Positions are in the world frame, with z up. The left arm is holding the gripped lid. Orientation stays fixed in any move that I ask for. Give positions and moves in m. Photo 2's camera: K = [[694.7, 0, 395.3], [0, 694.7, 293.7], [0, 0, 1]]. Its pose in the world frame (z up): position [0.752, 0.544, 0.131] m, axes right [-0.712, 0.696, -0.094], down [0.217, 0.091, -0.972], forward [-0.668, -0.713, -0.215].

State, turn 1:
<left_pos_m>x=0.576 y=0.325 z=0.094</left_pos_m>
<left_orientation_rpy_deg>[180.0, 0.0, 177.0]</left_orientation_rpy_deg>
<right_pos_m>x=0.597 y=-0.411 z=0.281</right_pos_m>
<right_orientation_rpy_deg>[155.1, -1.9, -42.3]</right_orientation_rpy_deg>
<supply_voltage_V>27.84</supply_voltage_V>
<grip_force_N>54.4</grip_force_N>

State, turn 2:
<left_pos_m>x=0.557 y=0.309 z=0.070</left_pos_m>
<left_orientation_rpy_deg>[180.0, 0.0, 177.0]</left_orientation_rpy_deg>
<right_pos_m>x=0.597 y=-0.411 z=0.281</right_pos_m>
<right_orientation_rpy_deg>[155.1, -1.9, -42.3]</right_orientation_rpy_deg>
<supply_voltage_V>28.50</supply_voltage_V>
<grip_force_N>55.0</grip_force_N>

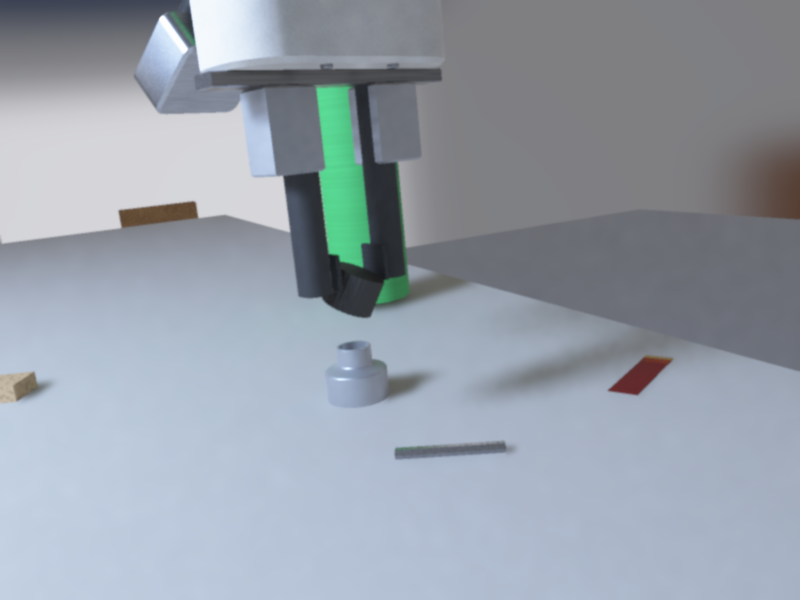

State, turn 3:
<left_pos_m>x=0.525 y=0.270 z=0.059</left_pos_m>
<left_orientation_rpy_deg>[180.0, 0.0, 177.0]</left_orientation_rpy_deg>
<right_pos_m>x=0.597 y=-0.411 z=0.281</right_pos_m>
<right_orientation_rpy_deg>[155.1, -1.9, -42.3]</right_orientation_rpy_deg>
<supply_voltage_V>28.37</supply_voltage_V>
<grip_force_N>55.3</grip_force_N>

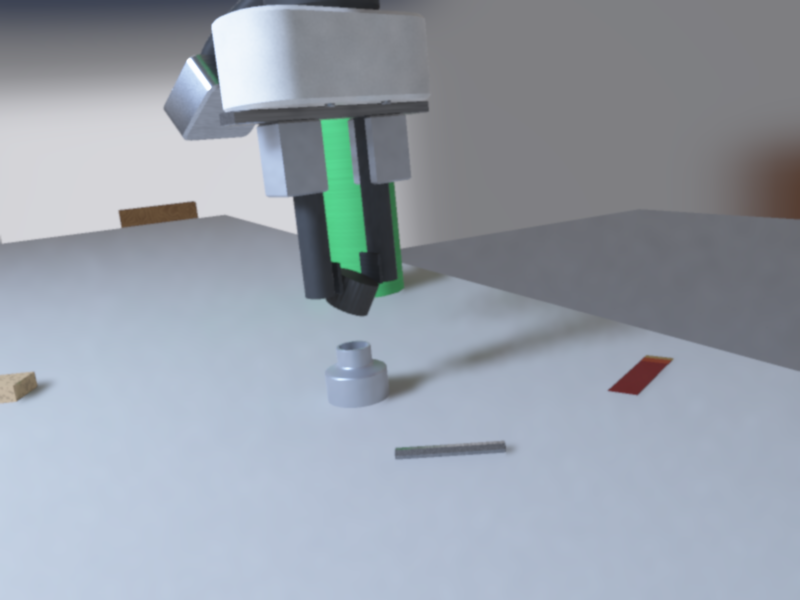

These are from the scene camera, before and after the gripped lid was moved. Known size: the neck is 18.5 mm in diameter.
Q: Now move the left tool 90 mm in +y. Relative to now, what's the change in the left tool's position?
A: x=0.000 y=0.090 z=0.000

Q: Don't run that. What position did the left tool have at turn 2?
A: x=0.557 y=0.309 z=0.070
